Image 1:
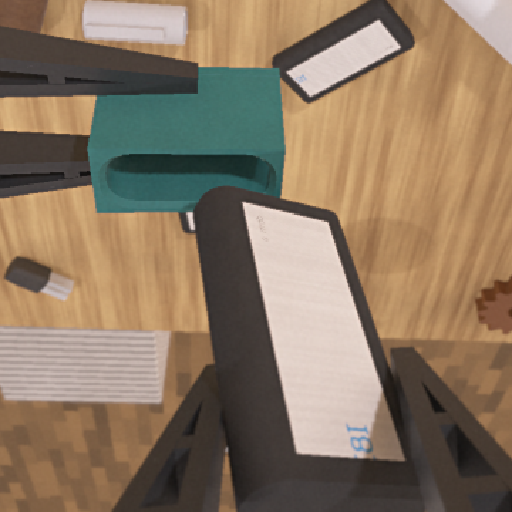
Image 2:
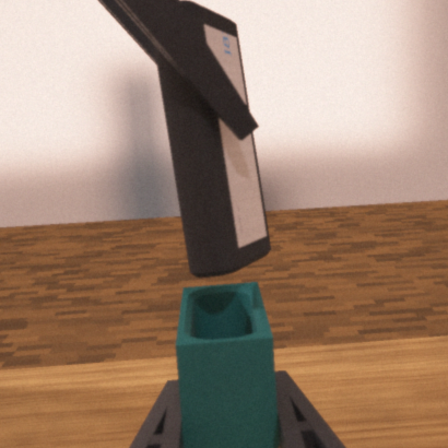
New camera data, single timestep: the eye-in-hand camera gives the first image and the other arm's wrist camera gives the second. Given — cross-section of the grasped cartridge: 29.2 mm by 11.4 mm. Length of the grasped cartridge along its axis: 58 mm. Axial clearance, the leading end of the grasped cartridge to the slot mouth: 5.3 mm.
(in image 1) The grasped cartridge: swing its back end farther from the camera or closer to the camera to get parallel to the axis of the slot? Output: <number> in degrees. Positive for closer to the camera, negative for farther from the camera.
-4.7
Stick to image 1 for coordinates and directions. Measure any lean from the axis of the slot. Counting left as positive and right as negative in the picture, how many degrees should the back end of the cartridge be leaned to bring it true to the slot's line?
7.4°
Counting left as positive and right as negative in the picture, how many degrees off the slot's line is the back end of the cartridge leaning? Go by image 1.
-7.4°
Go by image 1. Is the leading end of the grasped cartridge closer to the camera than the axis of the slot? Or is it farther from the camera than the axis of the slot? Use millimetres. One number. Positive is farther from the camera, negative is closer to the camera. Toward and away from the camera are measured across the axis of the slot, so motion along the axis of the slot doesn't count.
+3.9
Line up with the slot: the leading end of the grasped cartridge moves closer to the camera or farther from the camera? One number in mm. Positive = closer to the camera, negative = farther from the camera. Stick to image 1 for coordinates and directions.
+3.9
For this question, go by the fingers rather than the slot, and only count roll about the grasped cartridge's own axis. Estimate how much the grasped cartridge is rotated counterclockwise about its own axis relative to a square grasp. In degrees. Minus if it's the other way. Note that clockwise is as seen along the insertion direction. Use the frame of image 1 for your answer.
-31.6
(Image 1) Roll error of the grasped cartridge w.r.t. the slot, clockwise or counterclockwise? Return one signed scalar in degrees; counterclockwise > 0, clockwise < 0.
-24.3
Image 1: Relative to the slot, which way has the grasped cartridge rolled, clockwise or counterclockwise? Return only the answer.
Clockwise
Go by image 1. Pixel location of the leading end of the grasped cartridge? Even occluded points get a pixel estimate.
[267, 214]
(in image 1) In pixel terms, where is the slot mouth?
[188, 182]
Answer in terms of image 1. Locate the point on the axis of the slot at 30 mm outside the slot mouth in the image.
[184, 319]
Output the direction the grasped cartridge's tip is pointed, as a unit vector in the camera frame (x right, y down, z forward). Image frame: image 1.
[-0.23, -0.62, 0.75]
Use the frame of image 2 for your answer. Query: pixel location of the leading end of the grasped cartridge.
[233, 265]
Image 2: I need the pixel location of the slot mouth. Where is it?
[222, 309]
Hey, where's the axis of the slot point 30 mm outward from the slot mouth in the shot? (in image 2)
[212, 166]
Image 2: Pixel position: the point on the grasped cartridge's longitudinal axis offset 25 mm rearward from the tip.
[217, 158]
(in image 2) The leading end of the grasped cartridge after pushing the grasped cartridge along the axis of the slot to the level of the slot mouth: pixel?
[235, 287]
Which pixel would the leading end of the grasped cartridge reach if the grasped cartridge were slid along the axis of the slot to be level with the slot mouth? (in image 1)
[266, 194]
